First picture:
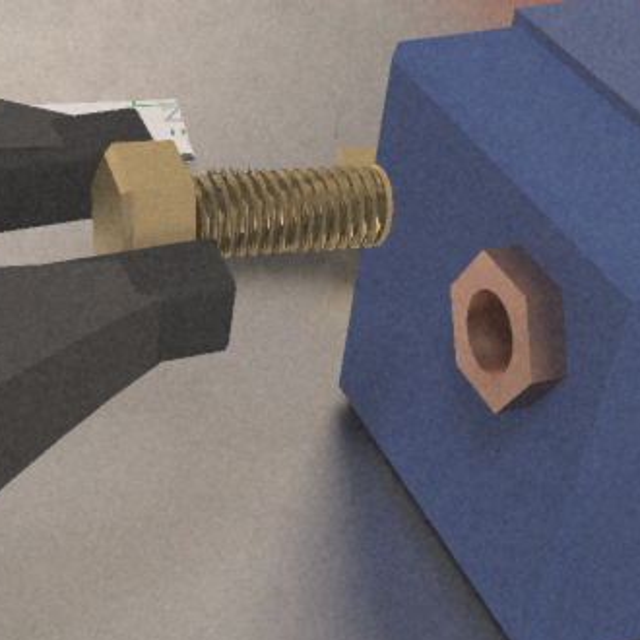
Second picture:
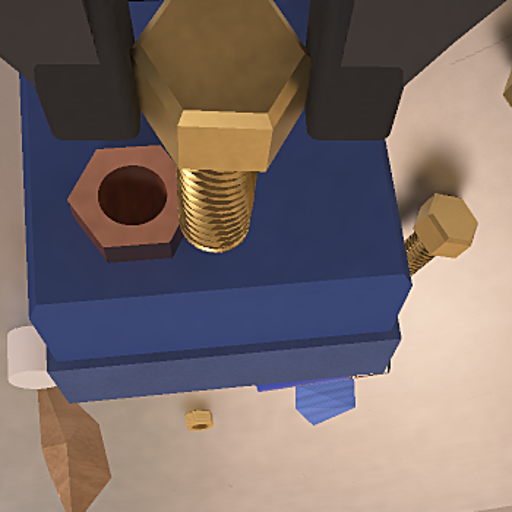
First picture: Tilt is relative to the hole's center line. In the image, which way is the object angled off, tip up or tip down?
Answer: Tip down
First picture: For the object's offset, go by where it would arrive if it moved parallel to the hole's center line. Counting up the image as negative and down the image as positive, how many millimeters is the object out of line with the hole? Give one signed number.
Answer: -17.3 mm
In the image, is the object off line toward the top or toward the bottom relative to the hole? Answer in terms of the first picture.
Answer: Toward the top
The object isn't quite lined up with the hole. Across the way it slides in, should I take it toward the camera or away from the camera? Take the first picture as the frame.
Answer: toward
